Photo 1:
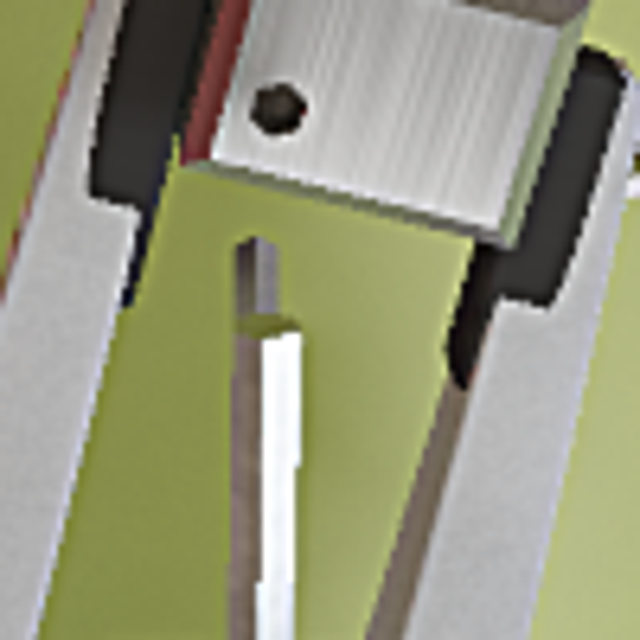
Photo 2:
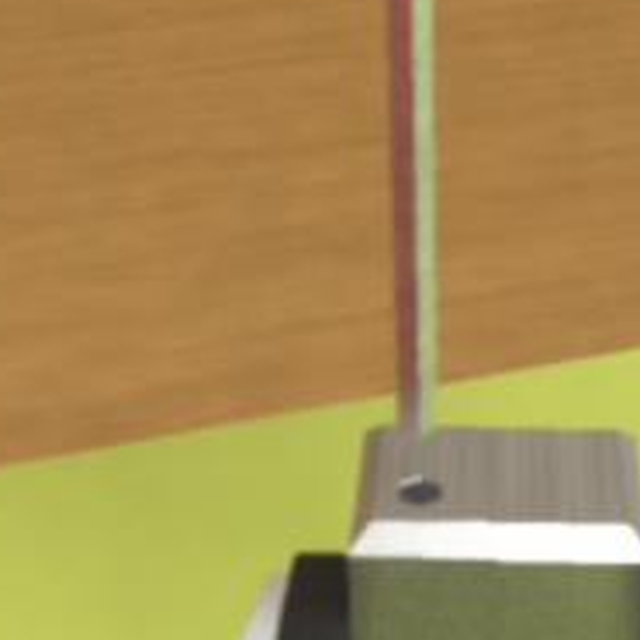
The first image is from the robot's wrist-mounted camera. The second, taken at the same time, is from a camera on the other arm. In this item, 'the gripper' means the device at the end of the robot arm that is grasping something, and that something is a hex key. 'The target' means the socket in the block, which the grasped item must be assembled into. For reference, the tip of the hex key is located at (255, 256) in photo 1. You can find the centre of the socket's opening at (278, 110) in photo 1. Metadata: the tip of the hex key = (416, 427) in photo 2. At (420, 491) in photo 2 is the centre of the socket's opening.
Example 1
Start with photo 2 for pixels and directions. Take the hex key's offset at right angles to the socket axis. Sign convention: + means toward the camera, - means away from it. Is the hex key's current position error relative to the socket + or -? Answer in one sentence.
The error is +.

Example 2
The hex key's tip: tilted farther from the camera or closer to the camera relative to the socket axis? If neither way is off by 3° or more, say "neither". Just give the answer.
neither

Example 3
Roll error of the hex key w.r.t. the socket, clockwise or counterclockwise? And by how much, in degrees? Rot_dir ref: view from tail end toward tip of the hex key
Unclear from this view: somewhere between 8° counterclockwise and 41° counterclockwise. I'd look again from closer, or from another side.

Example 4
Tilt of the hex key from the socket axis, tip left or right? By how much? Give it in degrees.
Right, 1°
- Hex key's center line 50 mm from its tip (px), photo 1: (255, 618)
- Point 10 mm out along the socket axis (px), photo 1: (280, 163)
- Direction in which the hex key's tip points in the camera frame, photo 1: [0.01, -0.43, 0.90]
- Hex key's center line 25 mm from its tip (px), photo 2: (410, 108)
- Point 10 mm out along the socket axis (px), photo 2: (419, 386)
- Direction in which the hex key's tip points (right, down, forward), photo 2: [-0.01, 0.85, 0.53]
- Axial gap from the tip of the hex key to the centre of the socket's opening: 10.3 mm
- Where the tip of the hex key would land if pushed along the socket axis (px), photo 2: (416, 538)
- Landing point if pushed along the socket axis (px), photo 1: (254, 198)
